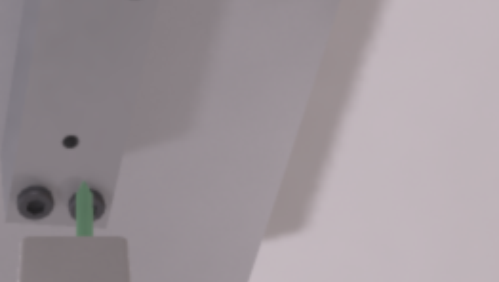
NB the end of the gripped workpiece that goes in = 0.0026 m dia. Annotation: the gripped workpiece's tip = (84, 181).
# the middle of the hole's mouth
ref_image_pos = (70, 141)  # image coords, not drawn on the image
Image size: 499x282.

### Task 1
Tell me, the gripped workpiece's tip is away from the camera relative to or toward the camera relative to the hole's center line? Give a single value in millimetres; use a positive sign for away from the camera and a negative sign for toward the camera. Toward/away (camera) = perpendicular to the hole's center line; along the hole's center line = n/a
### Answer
-5

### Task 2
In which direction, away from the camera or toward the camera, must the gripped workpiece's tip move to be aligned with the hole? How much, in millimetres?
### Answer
Away, 5 mm

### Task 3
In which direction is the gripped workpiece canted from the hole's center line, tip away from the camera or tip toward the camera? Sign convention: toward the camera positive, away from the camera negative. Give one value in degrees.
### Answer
-2

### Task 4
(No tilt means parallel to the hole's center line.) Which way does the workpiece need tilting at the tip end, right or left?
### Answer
Left

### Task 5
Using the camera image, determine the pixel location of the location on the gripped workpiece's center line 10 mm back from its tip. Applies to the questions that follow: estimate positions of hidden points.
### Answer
(84, 222)

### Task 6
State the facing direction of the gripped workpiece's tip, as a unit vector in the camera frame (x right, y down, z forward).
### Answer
[0.00, -0.53, 0.85]

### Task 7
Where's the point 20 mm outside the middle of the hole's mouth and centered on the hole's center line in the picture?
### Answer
(83, 216)

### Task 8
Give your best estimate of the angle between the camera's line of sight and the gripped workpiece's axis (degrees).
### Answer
37°

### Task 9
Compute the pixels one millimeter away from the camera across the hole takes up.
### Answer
4.7

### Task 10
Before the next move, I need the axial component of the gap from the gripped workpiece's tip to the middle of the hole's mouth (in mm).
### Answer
17 mm

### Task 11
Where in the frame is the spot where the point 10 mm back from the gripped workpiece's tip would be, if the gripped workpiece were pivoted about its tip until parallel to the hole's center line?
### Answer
(91, 222)

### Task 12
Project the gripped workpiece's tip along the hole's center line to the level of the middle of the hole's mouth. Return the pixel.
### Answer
(72, 118)

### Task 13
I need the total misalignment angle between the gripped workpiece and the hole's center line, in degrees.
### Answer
6°
